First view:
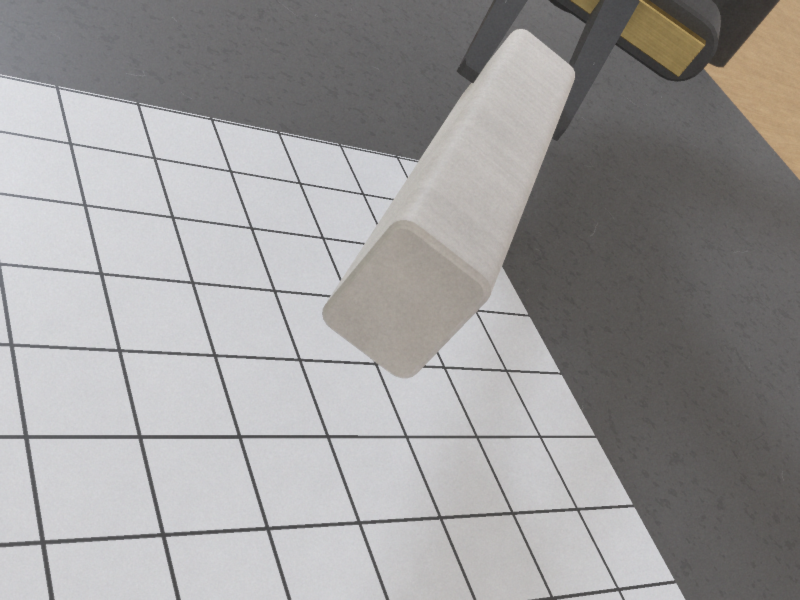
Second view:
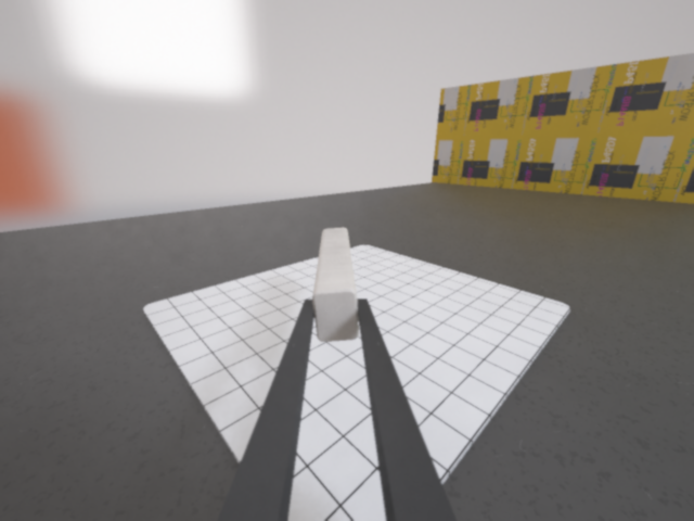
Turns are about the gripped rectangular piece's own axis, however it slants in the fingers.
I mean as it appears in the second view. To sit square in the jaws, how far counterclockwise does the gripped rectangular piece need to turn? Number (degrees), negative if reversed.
-4

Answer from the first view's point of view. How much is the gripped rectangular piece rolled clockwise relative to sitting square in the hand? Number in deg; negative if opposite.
4
